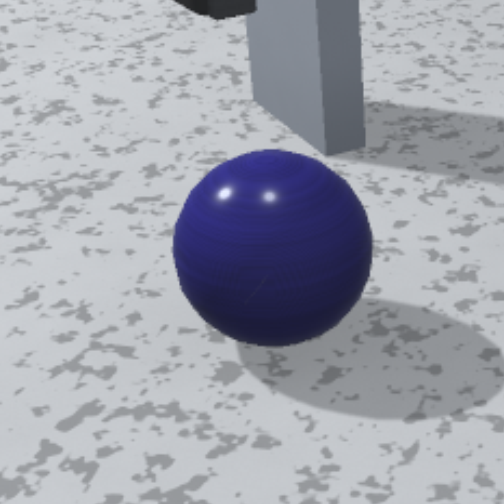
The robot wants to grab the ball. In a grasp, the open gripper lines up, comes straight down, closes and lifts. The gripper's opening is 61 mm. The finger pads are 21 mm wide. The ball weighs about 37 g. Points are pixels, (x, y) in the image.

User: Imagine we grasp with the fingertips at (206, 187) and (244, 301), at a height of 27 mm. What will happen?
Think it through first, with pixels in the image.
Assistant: Way in: clear.
The fingers overlap it by 22 mm from their tips.
Width at the pads: 47 mm
Once gripped, the pads press on it about 10° from head-on.
Weight: about 37 g
Center of mass: (274, 248), 12 mm horizontally from the middle of where it's gripped
The pads can hold that.
Answer: It's held firmly, and lifts cleanly.
